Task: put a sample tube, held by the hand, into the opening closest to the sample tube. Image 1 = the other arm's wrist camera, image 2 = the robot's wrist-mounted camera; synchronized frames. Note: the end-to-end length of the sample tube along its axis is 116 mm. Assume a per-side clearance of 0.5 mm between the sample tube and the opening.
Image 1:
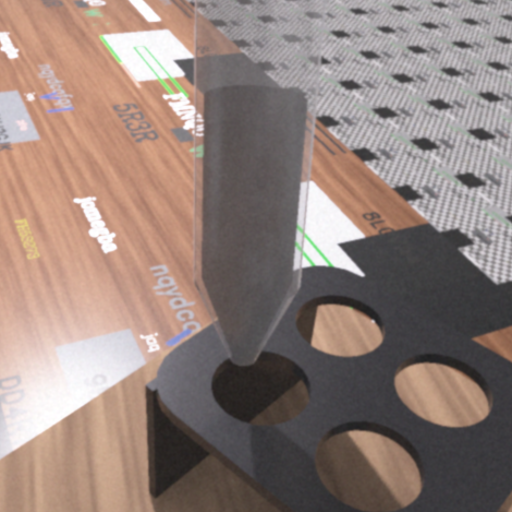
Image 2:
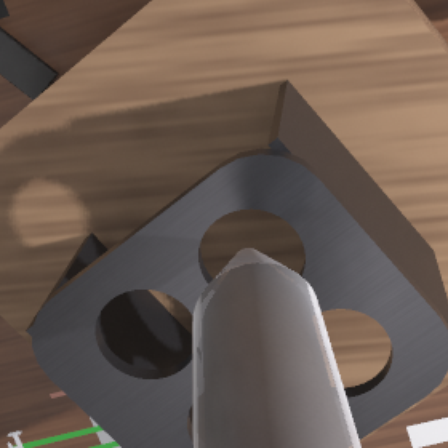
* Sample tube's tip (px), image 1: (243, 358)
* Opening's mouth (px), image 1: (261, 386)
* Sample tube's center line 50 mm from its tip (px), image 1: (252, 164)
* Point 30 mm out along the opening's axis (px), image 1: (271, 297)
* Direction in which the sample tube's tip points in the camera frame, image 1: [-0.05, 0.87, 0.49]
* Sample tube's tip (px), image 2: (247, 260)
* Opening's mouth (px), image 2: (251, 258)
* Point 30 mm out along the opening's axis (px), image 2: (237, 336)
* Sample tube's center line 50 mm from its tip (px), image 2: (272, 423)
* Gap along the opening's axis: 10 mm
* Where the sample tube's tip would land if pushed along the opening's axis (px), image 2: (252, 237)
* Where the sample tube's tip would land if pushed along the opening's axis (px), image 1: (240, 386)
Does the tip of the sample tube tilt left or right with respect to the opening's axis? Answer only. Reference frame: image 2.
Left
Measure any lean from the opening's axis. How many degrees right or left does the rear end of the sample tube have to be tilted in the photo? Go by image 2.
10° left.
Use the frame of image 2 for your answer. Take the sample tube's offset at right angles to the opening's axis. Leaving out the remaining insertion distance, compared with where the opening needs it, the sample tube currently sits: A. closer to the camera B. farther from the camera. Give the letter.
A
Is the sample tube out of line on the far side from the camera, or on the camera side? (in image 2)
On the camera side, 5 mm.
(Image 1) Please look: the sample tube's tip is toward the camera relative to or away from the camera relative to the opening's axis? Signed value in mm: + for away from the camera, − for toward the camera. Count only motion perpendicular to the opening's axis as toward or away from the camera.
-1
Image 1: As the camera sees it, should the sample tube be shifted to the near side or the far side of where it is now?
the far side
